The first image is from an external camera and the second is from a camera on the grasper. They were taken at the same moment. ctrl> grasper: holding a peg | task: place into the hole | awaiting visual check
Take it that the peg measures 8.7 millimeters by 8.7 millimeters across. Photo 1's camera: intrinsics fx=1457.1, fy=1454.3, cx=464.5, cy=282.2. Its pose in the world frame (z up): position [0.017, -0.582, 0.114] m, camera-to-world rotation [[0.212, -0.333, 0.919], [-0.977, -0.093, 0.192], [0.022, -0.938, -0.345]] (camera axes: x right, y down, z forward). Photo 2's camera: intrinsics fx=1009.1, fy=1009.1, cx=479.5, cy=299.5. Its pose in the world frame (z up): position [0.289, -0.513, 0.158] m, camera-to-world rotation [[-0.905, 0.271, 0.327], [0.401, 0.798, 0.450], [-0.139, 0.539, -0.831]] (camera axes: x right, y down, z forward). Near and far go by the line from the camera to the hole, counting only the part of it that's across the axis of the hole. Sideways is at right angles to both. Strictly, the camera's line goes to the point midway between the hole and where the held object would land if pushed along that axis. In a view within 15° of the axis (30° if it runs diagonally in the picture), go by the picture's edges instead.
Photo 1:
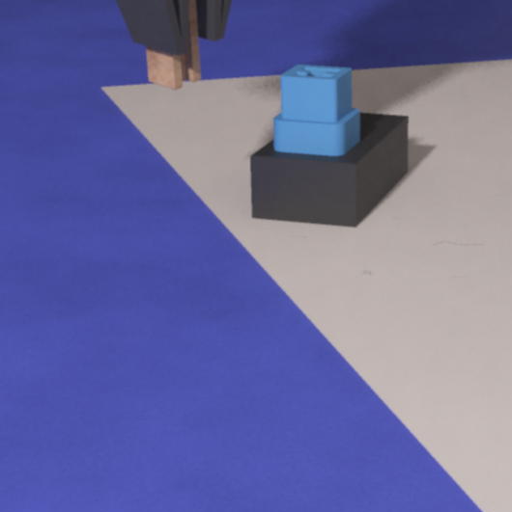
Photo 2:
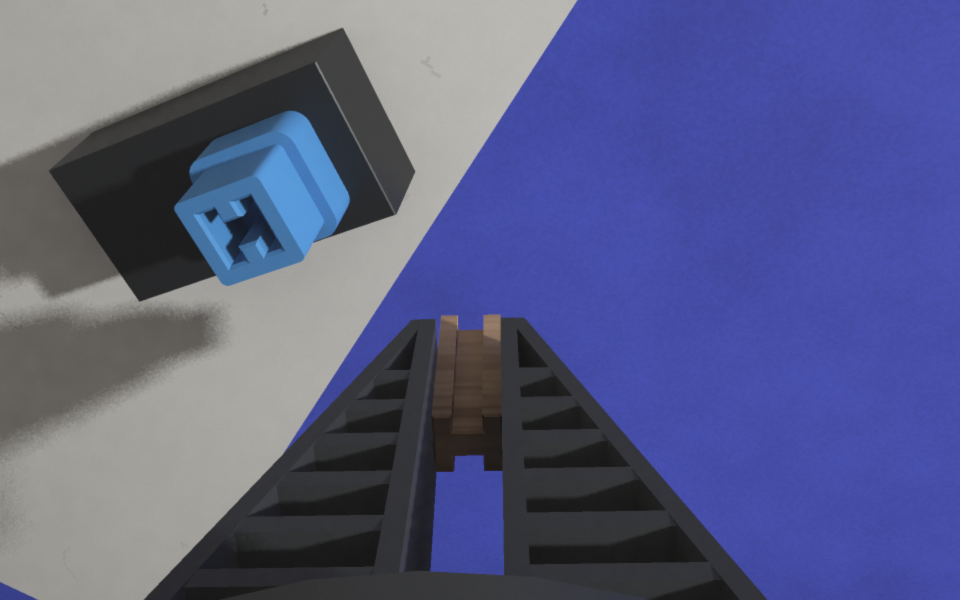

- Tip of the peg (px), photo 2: [471, 340]
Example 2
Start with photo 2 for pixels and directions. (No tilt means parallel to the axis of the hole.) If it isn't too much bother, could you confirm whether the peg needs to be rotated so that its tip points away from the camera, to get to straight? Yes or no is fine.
No
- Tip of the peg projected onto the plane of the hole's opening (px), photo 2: [472, 335]
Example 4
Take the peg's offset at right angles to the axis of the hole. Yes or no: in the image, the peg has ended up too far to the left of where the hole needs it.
No
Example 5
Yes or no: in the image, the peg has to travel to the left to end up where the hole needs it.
Yes
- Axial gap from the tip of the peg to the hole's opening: 1 mm
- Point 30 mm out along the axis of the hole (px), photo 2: [155, 352]
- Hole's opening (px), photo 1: [316, 72]
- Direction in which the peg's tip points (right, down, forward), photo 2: [0.01, -0.46, 0.89]
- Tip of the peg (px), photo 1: [175, 81]
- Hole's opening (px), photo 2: [239, 233]
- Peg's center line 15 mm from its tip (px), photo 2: [469, 394]
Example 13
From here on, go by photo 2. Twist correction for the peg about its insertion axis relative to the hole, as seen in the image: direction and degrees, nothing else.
counterclockwise 22°
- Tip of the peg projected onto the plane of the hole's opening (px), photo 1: [175, 85]
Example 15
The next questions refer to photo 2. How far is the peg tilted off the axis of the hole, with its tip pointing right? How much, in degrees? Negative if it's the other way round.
-4
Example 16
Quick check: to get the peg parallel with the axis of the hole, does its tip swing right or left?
Right
